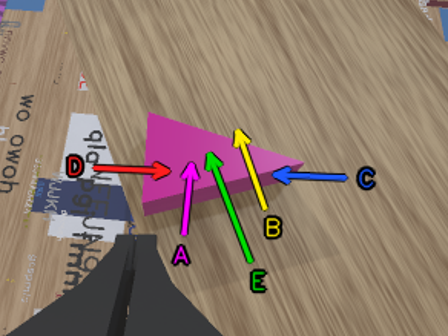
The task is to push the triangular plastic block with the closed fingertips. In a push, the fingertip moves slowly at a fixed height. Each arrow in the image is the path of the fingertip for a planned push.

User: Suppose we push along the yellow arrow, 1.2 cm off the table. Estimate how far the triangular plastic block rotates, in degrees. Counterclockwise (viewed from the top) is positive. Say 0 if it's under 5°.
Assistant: 44

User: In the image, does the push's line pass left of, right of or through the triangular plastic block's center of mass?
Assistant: Right of it

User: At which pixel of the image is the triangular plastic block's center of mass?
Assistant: (196, 167)

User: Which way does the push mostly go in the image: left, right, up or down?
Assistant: up
